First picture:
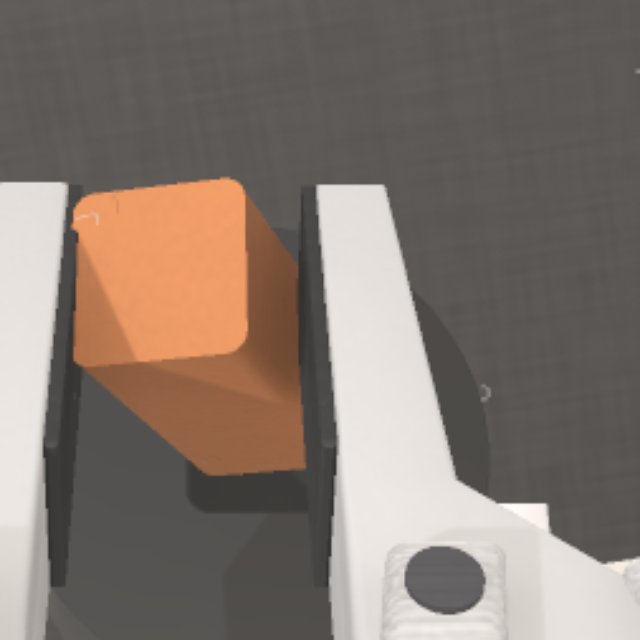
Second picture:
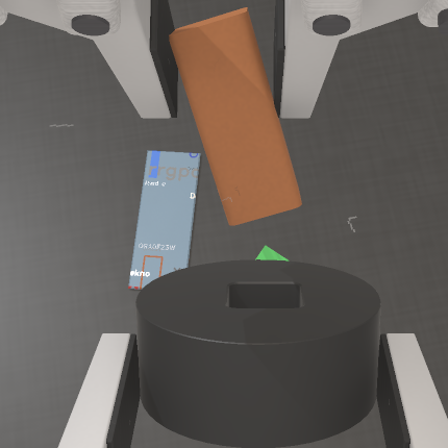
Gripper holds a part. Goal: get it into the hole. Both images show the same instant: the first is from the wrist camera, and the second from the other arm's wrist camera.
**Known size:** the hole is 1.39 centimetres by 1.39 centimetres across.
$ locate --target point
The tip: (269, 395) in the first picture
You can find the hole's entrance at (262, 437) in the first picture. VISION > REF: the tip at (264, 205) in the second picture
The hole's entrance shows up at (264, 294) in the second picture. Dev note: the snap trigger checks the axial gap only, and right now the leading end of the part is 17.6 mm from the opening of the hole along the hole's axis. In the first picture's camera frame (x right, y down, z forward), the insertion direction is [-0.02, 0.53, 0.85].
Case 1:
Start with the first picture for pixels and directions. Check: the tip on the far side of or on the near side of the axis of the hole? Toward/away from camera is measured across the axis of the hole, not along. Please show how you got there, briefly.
The first picture: tip at (269, 395), hole at (262, 437)
The second picture: tip at (264, 205), hole at (264, 294)
Let g be the gap along the axis, d the offset away from the first picture's camera, and s the offset to the right in the first picture
s ≈ 0.2 mm
In the first picture it looks 3.6 mm out along the axis: 0.33 g + 0.94 d = 3.6
In the second picture it looks 15.7 mm out along the axis: 0.94 g + 0.34 d - 0.04 s = 15.7
Solving: g = 17.6 mm, d = -2.3 mm
Answer: Near side
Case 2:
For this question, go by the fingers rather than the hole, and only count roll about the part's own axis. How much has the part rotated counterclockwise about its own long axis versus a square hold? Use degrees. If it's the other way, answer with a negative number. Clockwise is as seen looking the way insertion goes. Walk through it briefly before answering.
Across its tip, its midline runs from (196, 402) to (343, 388)
Square in the fingers, that would run from (196, 401) to (343, 389)
So it's rolled about 1° counterclockwise
Answer: 1
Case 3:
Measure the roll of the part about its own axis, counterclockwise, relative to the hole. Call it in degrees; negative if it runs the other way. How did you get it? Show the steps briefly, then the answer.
Across its tip, its midline runs from (196, 402) to (343, 388)
Matched to the hole, that would run from (196, 402) to (343, 388)
So it's rolled about 0°
Answer: 0
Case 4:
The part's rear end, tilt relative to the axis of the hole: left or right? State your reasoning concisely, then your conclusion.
Tip at (269, 395)
30 mm back along its center line: (168, 283)
If it were straight, that would be at (285, 249)
The difference has a component of 112.5 px left
At about 13.79 px/mm, that's 112.5 / 13.79 = 8.2 mm
Its rear end leans asin(8.2 / 30) = 16° that way, so its tip points right
Answer: Left
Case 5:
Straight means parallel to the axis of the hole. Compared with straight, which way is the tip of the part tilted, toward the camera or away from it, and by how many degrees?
Away from the camera, 6°
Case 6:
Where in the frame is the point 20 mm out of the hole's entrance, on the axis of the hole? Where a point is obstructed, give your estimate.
(270, 359)
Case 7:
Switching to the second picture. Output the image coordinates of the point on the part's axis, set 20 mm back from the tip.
(231, 96)
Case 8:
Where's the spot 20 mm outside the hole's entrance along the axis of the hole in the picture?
(264, 189)
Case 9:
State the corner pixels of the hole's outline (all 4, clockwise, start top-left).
(228, 282), (299, 282), (303, 307), (226, 307)
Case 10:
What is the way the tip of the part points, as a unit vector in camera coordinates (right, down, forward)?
[0.28, 0.89, 0.35]
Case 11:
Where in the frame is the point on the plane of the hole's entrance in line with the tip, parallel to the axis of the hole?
(264, 298)
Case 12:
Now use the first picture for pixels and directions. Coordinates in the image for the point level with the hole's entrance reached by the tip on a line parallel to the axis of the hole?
(262, 461)
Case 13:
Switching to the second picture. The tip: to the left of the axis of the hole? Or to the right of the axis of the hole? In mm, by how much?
0.0 mm
